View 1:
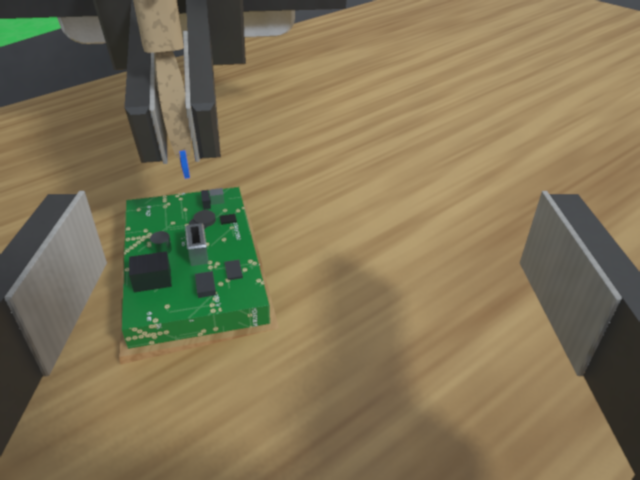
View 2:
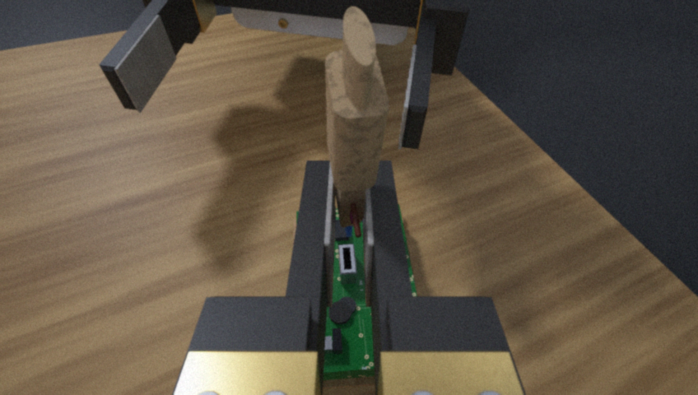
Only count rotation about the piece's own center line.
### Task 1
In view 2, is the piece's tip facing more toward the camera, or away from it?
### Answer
away
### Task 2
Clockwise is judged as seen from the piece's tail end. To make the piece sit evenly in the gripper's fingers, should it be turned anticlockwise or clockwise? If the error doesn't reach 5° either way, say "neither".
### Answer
clockwise
